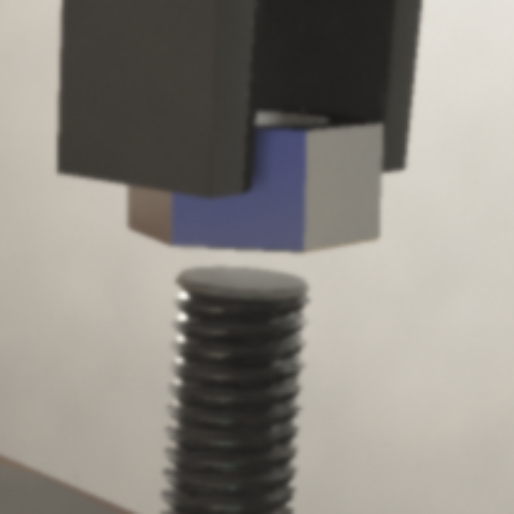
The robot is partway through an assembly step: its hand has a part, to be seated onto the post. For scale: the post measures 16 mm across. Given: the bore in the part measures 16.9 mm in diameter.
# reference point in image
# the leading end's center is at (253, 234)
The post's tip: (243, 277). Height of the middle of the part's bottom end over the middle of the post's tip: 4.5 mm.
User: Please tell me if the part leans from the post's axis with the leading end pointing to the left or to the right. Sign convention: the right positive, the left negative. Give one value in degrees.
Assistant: 3
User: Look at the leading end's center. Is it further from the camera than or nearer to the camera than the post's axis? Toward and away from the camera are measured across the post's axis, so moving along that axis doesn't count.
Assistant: further
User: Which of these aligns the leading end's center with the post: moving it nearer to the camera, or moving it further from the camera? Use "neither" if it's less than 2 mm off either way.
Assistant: nearer
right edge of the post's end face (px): (306, 282)
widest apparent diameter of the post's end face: 126 px
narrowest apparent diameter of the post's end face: 22 px
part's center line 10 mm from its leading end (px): (254, 149)
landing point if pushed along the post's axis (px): (250, 272)
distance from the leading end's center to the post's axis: 3.7 mm
